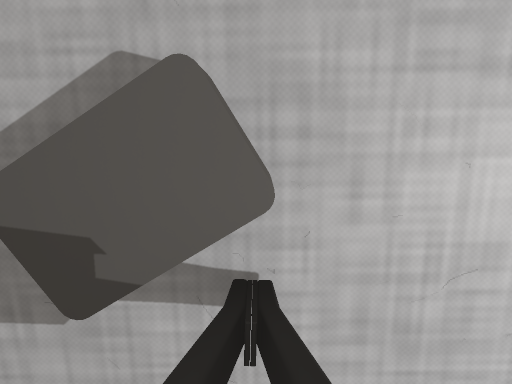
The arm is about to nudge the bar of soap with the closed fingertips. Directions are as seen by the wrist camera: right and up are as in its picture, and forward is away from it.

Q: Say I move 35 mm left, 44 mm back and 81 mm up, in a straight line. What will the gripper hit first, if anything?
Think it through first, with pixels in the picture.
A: Path of the gripper's tip: [252, 297] to [135, 79]
Height above the table: 6 mm to 32 mm
After 24 mm, a finger hits the bar of soap at [198, 252].
Answer: The bar of soap

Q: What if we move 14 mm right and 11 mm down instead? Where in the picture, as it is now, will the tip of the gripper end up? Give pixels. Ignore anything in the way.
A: [284, 323]

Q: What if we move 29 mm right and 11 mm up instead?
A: [318, 273]

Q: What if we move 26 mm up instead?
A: [251, 238]
